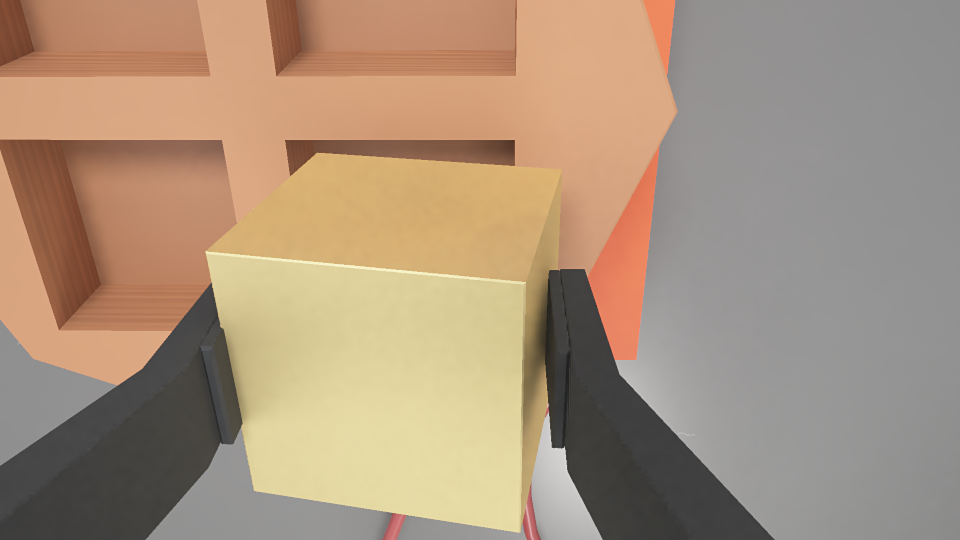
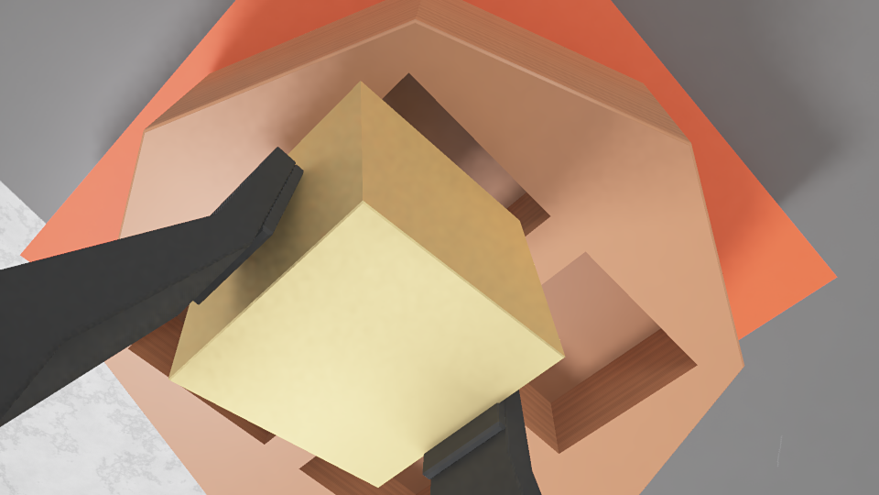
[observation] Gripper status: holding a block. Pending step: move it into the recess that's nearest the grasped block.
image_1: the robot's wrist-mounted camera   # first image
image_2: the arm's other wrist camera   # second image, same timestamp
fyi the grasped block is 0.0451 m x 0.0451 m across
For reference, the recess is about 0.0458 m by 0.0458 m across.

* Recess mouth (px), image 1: (405, 243)
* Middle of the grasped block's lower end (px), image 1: (440, 270)
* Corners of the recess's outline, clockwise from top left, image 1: (284, 139), (515, 139), (512, 333), (311, 332)
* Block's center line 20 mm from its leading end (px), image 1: (411, 326)
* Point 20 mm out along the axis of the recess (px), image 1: (394, 290)
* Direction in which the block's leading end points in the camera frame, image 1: [0.21, -0.47, 0.86]
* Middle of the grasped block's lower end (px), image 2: (367, 226)
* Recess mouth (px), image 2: (409, 212)
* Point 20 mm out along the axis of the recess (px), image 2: (403, 255)
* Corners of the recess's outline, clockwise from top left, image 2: (269, 209), (408, 72), (550, 216), (410, 328)
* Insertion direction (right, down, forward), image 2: [0.03, -0.48, 0.88]
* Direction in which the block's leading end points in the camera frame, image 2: [-0.10, -0.59, 0.80]
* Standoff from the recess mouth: 16.0 mm
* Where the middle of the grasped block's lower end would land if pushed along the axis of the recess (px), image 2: (376, 193)
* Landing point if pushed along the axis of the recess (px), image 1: (446, 234)

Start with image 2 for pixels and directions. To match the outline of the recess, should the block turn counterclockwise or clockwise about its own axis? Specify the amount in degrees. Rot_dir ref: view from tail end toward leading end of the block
0.0 deg

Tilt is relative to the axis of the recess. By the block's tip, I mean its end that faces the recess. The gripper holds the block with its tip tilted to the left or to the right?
The tip is tilted to the left.

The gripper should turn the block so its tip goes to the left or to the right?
So the tip goes to the right.

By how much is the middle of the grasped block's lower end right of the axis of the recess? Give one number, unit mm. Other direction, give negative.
-8.3

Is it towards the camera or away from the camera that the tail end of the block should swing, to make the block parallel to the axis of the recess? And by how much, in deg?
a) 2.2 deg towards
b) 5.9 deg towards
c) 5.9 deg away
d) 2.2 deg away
b

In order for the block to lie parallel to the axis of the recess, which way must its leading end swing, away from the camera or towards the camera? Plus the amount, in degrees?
5.9 deg away

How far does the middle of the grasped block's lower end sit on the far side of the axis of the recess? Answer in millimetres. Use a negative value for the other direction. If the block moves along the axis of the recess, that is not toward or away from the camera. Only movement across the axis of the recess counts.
-3.0
